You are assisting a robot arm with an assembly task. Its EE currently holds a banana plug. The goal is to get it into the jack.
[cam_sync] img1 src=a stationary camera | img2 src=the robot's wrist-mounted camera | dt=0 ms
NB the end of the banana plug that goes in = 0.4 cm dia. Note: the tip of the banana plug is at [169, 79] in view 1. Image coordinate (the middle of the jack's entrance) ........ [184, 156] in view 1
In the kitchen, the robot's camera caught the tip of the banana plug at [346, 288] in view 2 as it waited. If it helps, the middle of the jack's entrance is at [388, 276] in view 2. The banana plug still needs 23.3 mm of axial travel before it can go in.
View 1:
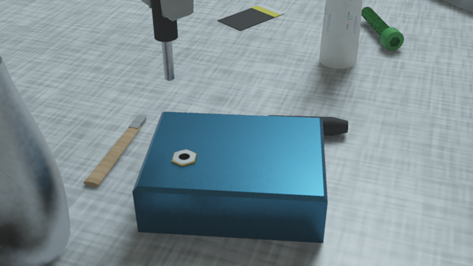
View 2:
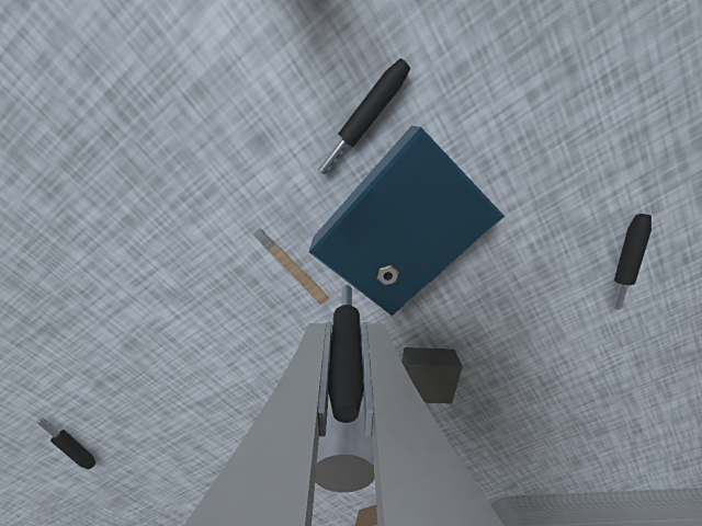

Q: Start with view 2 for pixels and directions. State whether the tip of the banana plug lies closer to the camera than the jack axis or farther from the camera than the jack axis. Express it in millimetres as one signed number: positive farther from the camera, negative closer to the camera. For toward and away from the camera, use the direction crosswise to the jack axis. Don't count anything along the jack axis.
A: -9.5
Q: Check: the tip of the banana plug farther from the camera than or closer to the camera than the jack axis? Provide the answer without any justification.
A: Closer
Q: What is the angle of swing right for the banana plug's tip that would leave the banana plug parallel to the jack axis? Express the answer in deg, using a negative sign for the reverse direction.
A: 0
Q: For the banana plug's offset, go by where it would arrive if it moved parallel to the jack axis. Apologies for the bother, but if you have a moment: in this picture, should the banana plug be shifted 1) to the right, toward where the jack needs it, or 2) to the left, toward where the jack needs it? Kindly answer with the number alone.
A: 1
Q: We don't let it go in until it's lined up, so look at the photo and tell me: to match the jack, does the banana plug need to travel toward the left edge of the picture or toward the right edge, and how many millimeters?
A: Toward the right edge, 18.1 mm
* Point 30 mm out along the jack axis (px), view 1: [179, 89]
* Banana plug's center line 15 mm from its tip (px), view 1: [166, 44]
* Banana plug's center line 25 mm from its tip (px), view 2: [346, 328]
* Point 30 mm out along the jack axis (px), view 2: [397, 313]
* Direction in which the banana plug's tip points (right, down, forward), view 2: [-0.01, -0.43, 0.90]
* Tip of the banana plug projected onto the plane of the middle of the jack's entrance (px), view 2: [347, 263]
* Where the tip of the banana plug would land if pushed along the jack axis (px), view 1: [173, 128]
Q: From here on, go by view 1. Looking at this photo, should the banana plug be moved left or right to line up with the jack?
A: It should be moved right.
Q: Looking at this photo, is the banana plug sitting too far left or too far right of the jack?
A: It's sitting too far left.
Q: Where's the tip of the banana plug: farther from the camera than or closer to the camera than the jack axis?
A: Farther
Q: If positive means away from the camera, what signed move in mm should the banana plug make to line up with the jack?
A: -20.2 mm
